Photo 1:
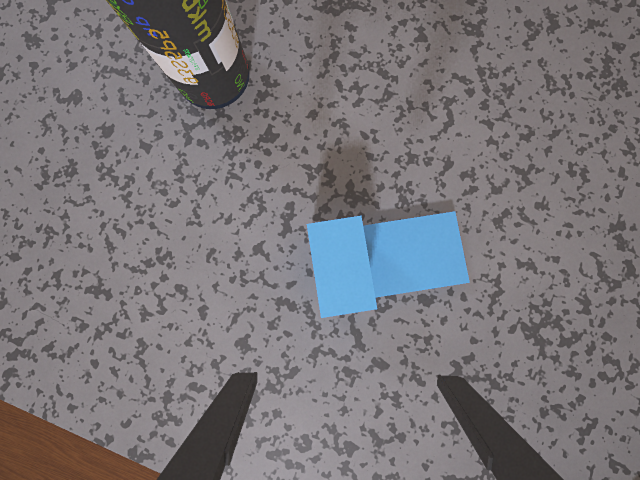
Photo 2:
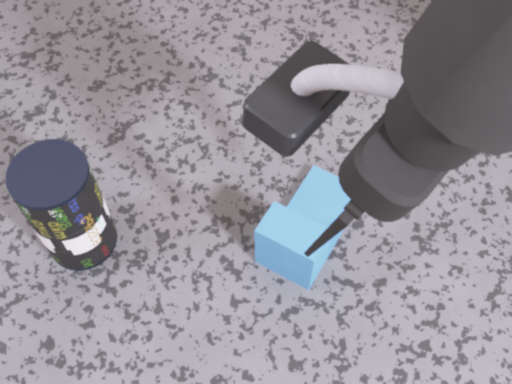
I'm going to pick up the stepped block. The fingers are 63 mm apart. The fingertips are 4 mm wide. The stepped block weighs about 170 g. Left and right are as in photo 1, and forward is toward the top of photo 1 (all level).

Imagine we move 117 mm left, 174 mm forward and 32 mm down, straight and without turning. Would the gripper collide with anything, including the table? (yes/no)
no
